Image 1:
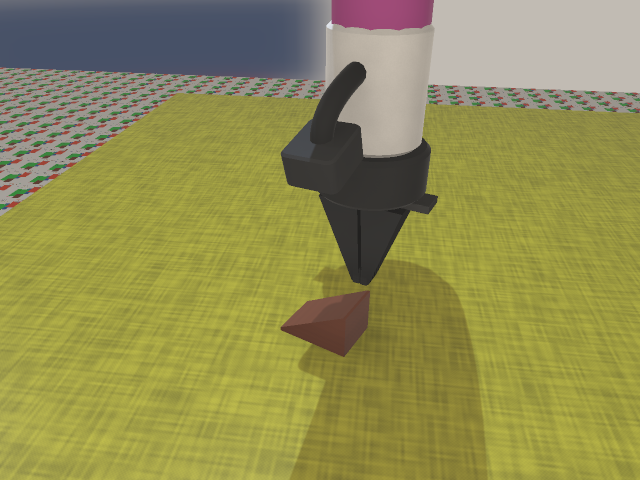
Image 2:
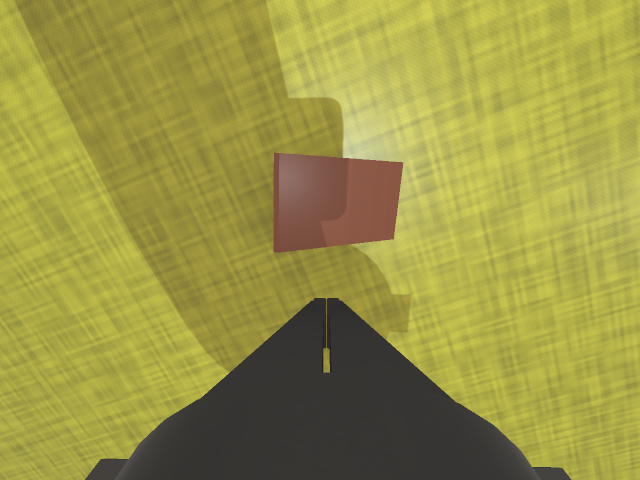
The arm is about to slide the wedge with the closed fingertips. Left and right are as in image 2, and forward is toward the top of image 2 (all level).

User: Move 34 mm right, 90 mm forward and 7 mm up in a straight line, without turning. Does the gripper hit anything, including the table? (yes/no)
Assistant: yes
